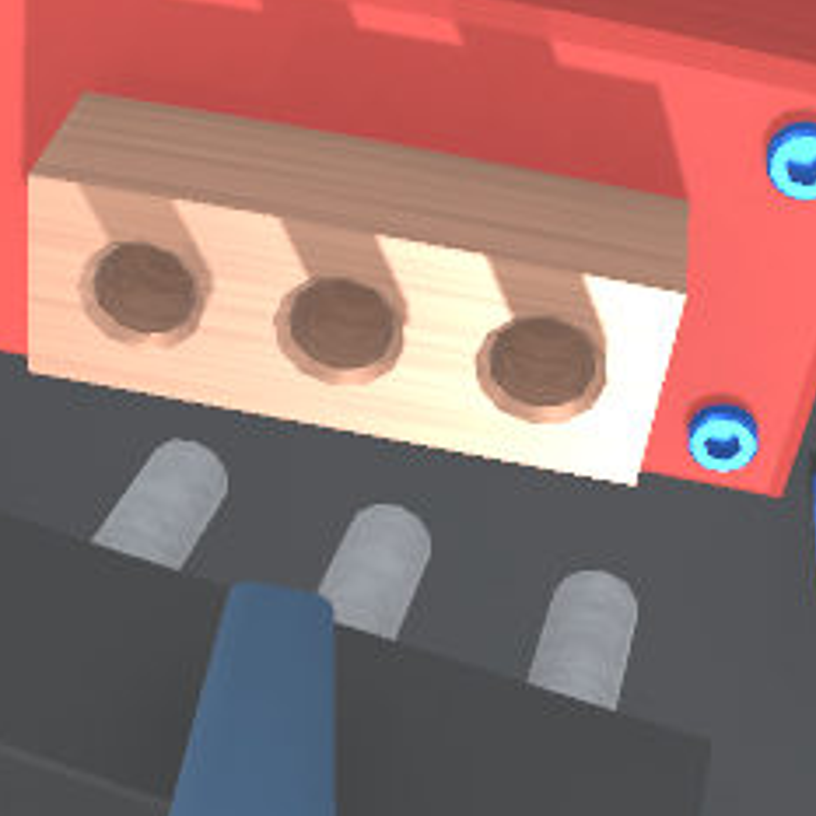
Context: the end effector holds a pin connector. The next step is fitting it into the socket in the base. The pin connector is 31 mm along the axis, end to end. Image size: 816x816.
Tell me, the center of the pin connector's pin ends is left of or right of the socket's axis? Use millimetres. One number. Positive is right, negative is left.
+5.9
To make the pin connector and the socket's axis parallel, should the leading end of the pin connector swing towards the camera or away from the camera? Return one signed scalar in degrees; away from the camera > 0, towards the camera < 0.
-6
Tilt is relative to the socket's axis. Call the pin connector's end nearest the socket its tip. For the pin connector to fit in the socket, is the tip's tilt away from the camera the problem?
Yes
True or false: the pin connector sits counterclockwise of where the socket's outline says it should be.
False.
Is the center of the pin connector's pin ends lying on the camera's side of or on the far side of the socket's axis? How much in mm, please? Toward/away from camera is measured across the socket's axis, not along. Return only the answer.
Far side, 5.2 mm
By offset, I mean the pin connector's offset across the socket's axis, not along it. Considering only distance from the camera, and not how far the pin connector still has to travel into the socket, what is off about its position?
It is too far from the camera
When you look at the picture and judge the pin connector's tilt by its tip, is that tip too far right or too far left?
The tip is too far right.
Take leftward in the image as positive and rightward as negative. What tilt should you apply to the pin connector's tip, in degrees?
7°
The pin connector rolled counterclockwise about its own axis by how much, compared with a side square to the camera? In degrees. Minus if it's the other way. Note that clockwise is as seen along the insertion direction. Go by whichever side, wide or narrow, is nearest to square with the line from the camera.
+9
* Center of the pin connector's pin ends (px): x=389, y=540
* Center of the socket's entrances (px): x=338, y=332
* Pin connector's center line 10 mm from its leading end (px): x=341, y=645
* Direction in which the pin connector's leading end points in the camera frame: [0.18, -0.55, 0.82]
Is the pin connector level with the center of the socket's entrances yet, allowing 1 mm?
No
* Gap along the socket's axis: 10.6 mm
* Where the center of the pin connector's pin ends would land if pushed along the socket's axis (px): x=416, y=426
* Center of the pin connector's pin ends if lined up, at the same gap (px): x=303, y=442
